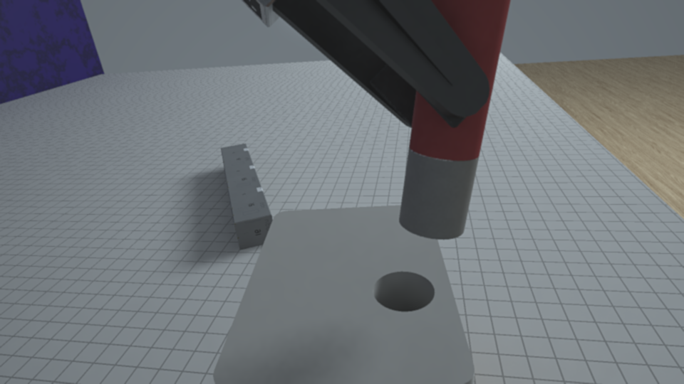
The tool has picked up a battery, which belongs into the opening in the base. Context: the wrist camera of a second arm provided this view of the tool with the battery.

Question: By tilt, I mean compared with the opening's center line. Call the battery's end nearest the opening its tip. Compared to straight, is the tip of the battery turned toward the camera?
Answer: Yes
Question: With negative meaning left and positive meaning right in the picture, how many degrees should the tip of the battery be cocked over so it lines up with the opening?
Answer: 8°
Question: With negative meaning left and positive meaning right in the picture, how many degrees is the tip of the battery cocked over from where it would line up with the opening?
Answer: -8°
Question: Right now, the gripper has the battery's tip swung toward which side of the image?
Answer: Left
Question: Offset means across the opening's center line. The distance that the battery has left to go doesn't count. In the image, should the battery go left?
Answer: Yes
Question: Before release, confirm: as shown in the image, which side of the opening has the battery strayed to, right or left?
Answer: Right
